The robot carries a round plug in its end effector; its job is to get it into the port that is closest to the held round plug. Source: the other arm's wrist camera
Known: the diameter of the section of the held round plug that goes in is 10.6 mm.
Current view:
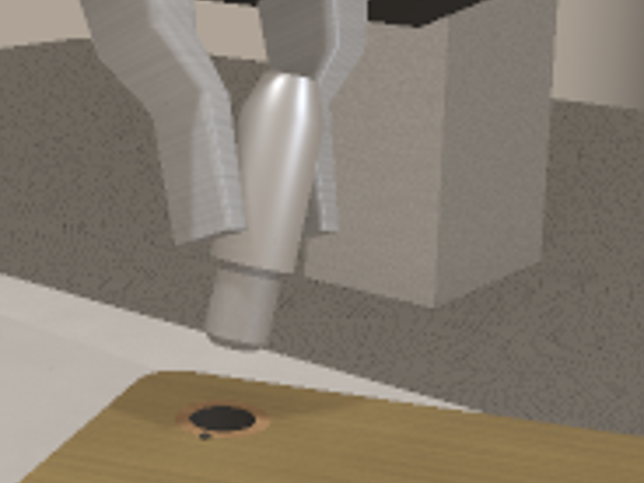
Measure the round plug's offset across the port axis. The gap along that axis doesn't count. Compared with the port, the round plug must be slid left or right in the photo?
Left
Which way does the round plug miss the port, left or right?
right
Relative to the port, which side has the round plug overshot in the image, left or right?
Right
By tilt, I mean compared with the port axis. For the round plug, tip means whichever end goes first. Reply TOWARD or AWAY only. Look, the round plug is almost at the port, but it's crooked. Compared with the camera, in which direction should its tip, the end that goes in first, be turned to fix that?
AWAY
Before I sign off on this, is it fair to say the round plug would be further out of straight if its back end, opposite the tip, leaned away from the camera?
Yes
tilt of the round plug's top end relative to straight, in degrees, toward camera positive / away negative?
-14°
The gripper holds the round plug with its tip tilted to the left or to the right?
The tip is tilted to the left.
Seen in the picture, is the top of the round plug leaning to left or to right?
right
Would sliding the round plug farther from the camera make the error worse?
Yes
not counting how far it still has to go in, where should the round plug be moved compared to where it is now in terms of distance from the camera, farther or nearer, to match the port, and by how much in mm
nearer, 3.3 mm
